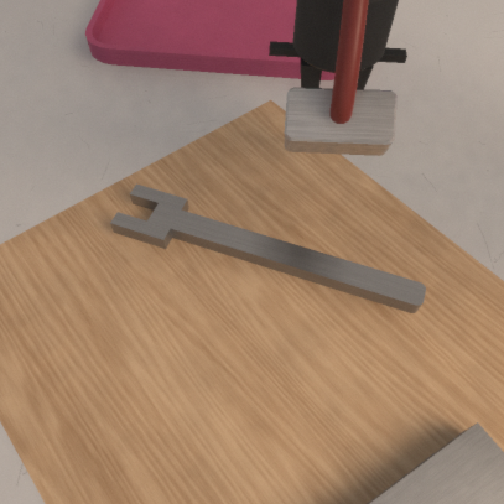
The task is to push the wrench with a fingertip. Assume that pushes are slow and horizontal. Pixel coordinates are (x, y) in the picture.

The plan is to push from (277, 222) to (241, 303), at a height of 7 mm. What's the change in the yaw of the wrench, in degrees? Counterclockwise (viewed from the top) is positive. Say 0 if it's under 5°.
-31
